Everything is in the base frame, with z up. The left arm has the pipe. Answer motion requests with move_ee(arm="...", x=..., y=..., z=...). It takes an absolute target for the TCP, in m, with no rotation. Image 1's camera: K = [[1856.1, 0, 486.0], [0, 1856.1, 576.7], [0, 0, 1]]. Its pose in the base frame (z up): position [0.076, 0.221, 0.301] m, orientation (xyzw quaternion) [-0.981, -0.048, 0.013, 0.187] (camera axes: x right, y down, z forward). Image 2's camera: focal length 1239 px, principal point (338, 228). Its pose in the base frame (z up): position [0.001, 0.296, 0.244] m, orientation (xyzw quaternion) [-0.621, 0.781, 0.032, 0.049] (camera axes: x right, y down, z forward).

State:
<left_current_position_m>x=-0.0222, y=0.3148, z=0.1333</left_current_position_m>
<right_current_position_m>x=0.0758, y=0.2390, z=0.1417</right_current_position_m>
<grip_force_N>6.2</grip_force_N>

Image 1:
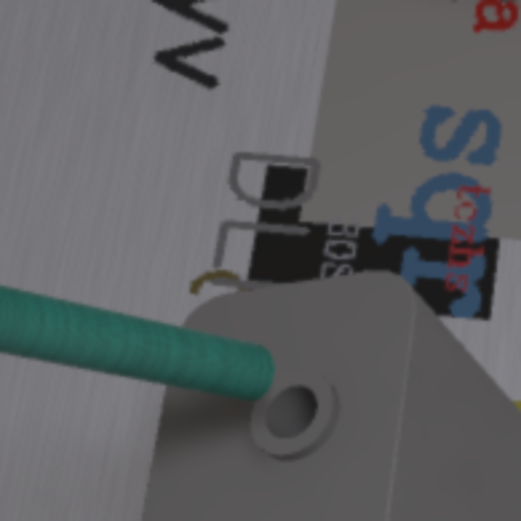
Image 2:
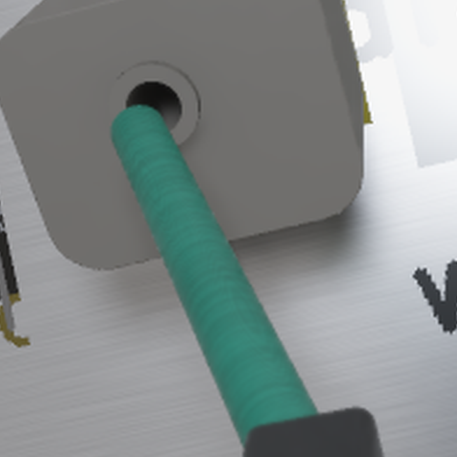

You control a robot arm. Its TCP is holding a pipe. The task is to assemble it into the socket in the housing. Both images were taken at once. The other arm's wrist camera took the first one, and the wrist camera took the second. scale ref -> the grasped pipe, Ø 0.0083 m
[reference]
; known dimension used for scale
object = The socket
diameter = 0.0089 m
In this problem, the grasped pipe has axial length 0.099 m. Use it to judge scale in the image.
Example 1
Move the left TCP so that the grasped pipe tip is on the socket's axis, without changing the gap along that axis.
move_ee(arm="left", x=-0.0223, y=0.3142, z=0.1333)
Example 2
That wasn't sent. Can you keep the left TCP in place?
move_ee(arm="left", x=-0.0222, y=0.3148, z=0.1333)
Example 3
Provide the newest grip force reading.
6.2 N
